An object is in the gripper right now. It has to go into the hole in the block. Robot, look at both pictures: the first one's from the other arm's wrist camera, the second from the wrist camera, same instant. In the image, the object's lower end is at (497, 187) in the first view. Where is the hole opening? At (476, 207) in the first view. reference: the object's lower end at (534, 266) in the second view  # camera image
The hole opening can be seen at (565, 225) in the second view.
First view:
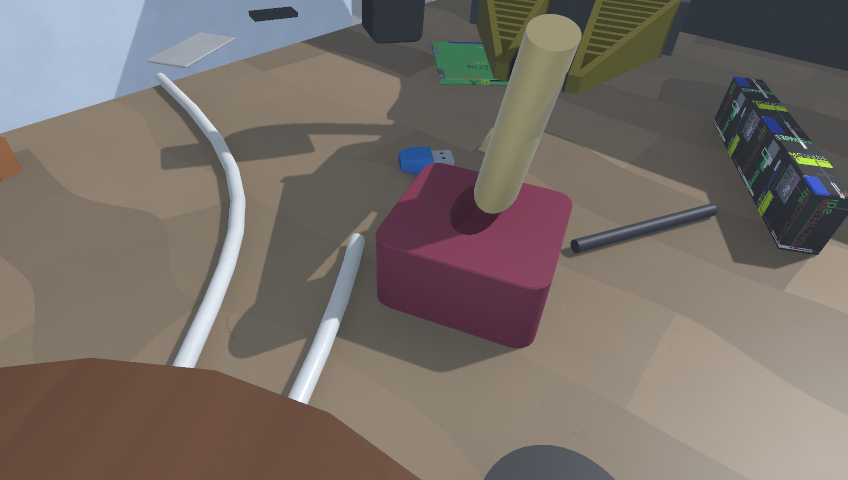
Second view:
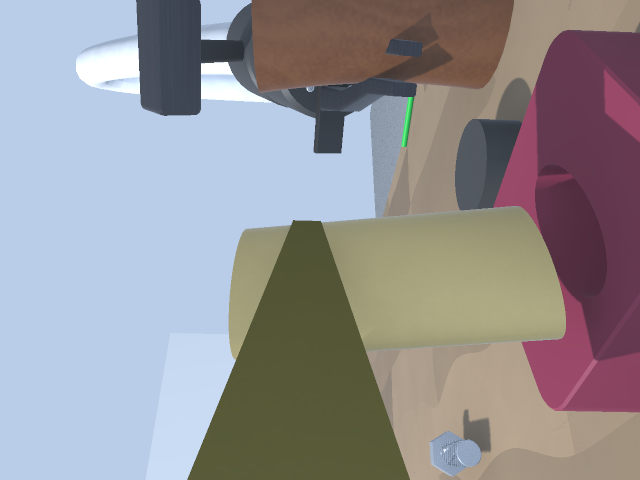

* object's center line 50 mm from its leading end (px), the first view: (540, 68)
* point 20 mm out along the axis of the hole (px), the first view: (482, 164)
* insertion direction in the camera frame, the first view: [-0.05, 0.76, 0.65]
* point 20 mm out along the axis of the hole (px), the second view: (472, 222)
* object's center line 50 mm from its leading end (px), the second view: (298, 284)
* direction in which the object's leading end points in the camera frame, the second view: [0.99, -0.08, -0.08]
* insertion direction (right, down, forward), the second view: [1.00, 0.03, 0.03]
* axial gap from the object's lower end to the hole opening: 0.70 cm
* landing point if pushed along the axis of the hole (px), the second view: (567, 267)
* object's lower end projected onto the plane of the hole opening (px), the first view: (494, 201)

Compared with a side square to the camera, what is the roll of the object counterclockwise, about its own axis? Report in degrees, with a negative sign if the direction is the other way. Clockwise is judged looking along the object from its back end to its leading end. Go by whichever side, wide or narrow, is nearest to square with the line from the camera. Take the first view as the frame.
-3

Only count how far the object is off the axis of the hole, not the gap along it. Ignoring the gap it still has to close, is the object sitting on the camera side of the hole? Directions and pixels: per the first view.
No

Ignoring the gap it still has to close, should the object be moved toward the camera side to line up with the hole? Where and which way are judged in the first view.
Yes

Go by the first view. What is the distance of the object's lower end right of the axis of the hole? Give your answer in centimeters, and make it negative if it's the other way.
0.69

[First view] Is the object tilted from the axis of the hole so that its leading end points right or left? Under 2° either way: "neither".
left

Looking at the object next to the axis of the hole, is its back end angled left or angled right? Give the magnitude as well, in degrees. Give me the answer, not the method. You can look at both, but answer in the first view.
right, 8°

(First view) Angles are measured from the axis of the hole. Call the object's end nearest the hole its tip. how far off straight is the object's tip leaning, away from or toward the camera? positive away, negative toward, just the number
+2°

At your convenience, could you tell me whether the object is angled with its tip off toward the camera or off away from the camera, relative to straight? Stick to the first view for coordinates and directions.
Away

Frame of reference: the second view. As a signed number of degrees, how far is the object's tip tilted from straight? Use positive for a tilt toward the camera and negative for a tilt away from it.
+6°

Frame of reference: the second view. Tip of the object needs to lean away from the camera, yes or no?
Yes

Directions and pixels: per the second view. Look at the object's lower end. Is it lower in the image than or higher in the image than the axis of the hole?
lower

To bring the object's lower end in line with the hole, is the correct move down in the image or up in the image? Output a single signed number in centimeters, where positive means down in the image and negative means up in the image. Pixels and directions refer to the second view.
-0.88
